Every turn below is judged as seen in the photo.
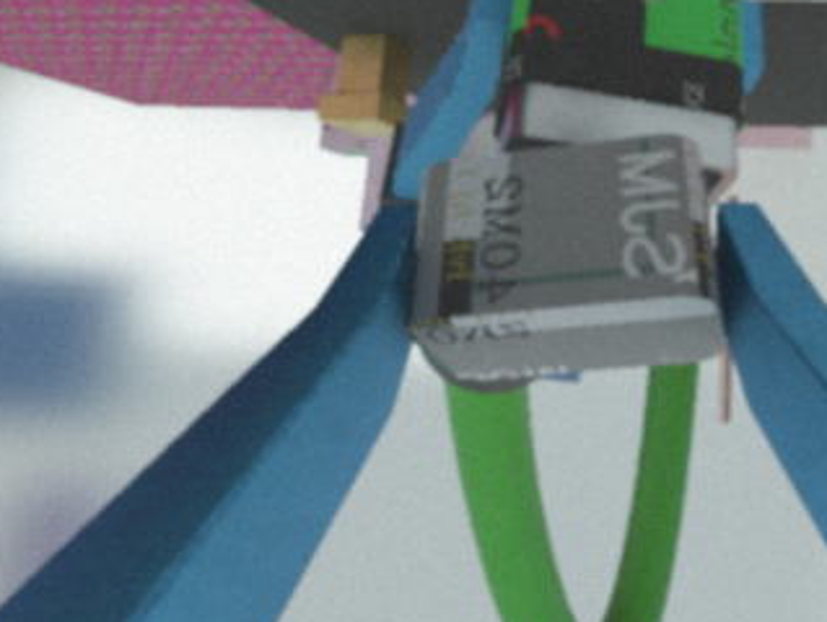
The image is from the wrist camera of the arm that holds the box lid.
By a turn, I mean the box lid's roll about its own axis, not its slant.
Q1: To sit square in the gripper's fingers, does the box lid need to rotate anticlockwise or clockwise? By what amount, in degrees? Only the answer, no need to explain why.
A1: clockwise, 12.0 degrees
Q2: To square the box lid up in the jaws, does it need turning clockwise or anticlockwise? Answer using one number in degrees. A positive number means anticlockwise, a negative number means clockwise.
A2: -12.0
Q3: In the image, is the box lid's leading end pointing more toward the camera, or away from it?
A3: away
